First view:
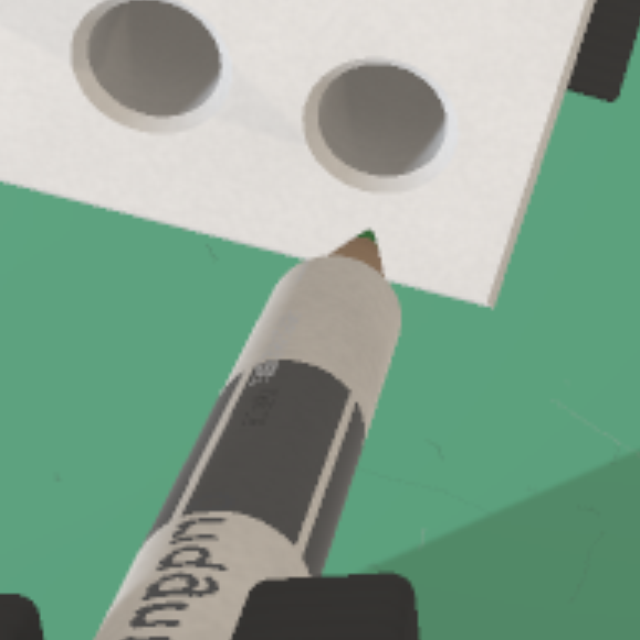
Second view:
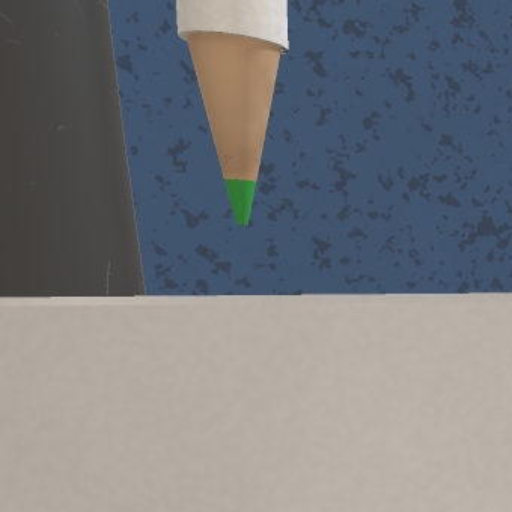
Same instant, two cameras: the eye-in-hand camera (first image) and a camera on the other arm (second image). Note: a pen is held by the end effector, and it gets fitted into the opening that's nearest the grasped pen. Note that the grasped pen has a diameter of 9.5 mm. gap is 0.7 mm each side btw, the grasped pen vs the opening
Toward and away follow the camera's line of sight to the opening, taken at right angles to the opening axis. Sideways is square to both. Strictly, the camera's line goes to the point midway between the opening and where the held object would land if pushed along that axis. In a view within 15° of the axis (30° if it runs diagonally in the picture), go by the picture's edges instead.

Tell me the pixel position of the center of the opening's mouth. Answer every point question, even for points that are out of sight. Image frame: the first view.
(380, 127)
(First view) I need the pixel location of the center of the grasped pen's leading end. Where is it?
(369, 235)
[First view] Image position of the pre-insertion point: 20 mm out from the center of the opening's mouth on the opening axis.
(347, 250)
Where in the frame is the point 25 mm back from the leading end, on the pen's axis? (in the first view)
(318, 357)
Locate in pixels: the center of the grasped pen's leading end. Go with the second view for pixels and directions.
(242, 224)
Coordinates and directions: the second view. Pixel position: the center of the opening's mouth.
(233, 324)
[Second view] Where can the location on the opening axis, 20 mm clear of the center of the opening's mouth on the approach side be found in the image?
(235, 121)
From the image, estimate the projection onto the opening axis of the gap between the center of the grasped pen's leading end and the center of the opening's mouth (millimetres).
10.8
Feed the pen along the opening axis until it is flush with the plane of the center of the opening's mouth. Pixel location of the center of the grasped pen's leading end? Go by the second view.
(241, 329)
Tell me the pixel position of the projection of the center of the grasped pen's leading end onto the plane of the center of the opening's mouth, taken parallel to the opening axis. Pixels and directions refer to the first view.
(385, 170)
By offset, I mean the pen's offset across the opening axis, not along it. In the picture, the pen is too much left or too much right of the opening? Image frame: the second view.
Too much right
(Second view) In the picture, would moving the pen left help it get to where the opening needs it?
Yes
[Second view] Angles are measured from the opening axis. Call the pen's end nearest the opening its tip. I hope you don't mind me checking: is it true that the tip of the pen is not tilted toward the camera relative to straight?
Yes
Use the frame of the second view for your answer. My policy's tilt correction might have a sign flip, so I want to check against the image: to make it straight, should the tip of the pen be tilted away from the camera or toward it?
The tip should be tilted toward the camera.
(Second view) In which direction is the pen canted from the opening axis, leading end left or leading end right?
Right
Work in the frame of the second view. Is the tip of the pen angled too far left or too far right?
Too far right
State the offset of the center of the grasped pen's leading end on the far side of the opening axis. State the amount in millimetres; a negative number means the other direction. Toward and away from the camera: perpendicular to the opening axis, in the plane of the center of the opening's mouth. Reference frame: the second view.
4.2
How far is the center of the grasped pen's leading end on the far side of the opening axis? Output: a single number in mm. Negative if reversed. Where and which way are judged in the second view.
4.2
